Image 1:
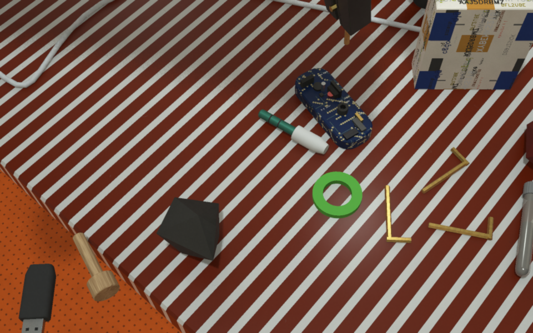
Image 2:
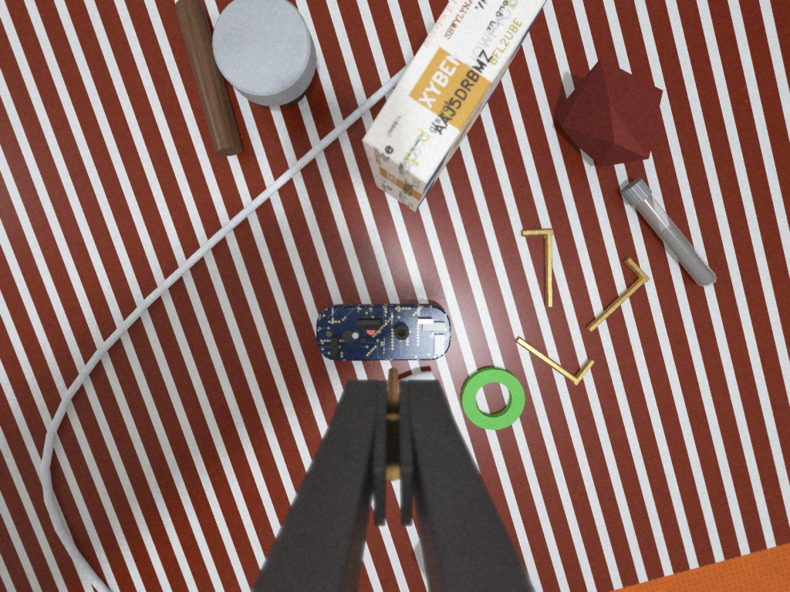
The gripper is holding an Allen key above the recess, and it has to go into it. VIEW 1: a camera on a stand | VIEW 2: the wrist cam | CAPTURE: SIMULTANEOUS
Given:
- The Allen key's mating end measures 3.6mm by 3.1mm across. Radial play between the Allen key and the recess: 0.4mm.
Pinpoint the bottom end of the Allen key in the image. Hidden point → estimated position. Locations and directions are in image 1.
(346, 43)
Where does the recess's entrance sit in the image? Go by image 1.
(342, 106)
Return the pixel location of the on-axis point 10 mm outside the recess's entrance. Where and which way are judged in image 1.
(344, 98)
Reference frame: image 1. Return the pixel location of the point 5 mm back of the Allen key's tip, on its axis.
(347, 37)
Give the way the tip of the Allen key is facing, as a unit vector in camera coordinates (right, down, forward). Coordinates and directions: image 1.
[0.04, 0.48, 0.88]
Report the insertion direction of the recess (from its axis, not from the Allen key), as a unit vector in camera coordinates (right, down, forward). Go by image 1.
[0.02, 0.50, 0.86]
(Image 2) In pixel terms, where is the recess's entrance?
(401, 332)
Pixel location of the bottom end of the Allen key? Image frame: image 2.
(393, 371)
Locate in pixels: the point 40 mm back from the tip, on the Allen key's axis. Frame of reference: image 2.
(393, 426)
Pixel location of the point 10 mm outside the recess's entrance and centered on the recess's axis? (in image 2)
(401, 336)
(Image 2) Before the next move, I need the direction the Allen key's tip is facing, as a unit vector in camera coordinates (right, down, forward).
[0.00, -0.13, 0.99]
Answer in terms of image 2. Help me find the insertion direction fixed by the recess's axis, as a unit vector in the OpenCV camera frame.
[0.01, -0.09, 1.00]
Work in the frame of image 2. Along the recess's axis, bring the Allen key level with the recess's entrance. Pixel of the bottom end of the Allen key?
(394, 334)
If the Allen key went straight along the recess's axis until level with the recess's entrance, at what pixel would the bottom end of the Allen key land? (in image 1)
(339, 104)
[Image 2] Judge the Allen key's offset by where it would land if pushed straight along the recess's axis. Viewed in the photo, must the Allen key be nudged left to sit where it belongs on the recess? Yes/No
No
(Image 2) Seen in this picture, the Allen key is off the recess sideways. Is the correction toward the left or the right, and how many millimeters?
Toward the right, 3.3 mm
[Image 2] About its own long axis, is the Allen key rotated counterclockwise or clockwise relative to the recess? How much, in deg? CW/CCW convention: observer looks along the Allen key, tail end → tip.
Hard to tell from this view: somewhere between 9° clockwise and 24° counterclockwise. I'd look again from closer, or from another side.
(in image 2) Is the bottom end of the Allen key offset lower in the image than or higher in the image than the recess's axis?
lower
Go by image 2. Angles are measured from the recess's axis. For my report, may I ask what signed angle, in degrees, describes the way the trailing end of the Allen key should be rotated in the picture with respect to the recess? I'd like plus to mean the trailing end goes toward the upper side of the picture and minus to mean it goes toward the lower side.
+2°
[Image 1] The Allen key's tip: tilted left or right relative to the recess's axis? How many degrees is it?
right, 1°
